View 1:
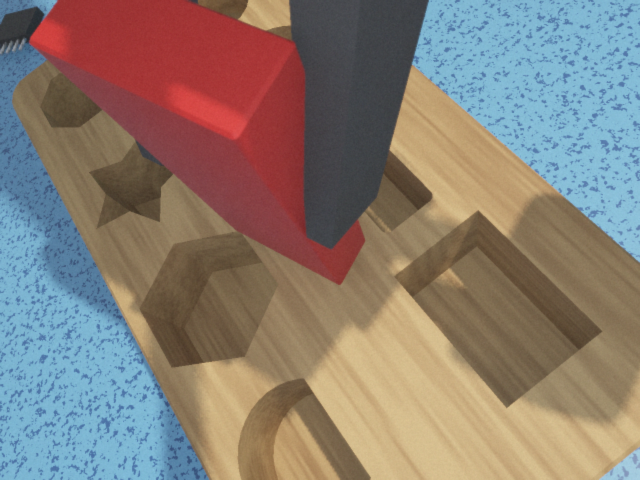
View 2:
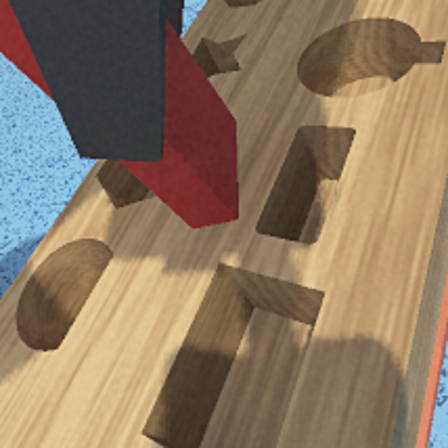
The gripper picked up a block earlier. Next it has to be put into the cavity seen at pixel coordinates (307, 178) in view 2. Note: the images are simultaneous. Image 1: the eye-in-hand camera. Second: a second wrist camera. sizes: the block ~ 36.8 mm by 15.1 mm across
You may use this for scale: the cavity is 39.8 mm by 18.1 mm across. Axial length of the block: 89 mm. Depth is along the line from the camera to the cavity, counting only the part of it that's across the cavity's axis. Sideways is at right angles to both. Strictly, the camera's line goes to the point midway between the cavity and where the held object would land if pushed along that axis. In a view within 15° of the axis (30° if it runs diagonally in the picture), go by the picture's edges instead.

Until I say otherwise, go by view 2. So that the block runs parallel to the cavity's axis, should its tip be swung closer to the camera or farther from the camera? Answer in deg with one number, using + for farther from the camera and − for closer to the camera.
-4.9
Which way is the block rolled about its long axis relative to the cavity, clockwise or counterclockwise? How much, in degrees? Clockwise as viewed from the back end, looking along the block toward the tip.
23.3 deg counterclockwise
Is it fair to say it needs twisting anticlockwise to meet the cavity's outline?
No
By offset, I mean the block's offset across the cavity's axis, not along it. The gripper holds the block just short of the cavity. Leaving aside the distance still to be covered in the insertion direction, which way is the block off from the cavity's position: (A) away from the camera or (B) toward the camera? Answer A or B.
A
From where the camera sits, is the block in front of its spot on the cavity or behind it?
behind
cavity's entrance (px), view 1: (368, 170)
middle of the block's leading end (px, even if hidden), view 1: (298, 234)
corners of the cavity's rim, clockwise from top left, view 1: (308, 147), (353, 112), (435, 196), (385, 235)
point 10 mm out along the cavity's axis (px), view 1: (362, 153)
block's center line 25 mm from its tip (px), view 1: (276, 205)
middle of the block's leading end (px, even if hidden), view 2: (216, 172)
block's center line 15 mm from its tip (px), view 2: (193, 145)
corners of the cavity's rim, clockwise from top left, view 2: (299, 124), (357, 127), (316, 246), (253, 232)
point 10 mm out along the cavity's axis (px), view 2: (297, 156)
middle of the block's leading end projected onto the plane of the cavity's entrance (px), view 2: (218, 176)
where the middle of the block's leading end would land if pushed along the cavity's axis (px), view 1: (300, 237)
